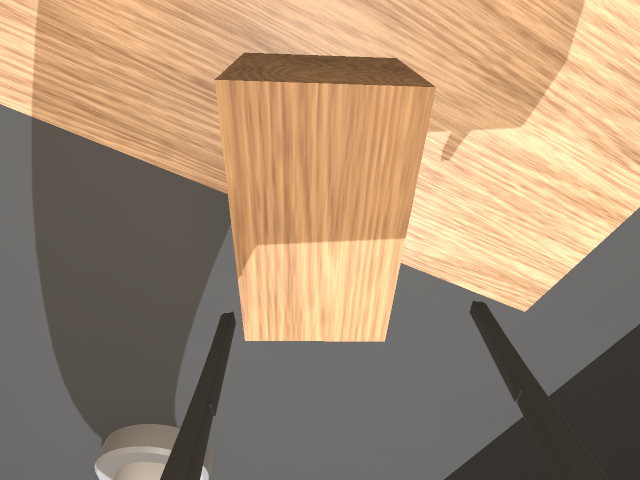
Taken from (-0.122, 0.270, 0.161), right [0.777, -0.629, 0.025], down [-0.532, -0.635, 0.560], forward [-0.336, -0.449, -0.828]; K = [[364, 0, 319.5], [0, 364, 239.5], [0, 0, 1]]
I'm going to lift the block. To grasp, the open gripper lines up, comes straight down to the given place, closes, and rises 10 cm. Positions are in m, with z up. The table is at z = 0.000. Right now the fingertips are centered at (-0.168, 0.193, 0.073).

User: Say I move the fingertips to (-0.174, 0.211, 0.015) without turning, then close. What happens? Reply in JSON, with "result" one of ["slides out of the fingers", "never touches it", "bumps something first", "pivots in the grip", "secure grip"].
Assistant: {"result": "secure grip"}

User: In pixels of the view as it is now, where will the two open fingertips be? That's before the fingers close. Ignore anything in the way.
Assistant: (217, 208) and (394, 200)

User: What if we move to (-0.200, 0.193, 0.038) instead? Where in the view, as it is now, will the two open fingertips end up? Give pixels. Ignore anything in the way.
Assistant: (197, 293) and (377, 285)

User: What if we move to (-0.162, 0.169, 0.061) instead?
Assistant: (295, 320) and (501, 310)

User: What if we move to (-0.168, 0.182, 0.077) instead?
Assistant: (256, 343) and (489, 333)
